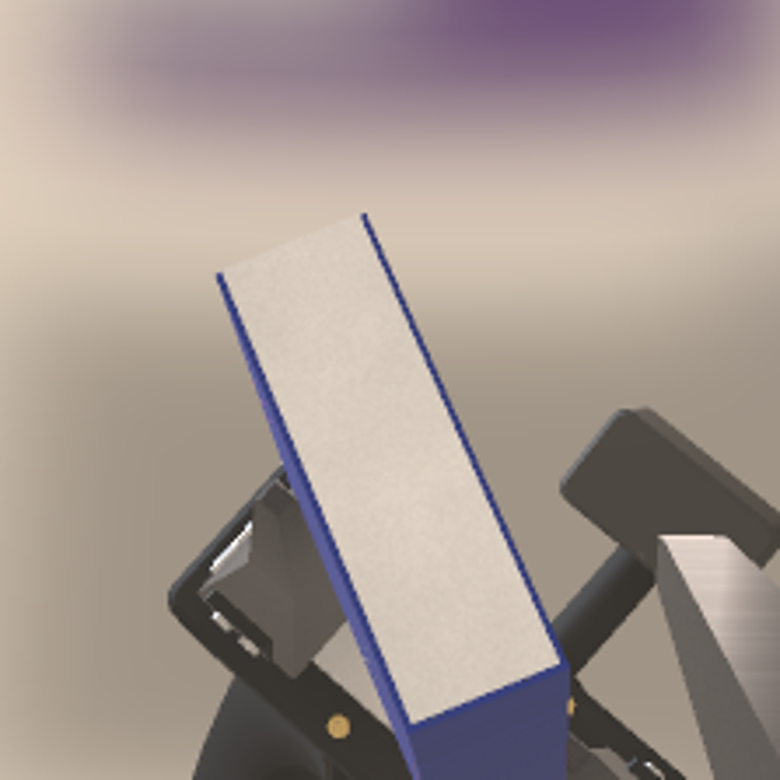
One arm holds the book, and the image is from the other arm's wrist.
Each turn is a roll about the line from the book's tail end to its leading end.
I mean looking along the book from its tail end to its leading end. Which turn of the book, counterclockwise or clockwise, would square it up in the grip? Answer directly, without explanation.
clockwise

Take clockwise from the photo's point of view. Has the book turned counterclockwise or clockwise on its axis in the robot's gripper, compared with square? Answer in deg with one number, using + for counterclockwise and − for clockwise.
-25.9
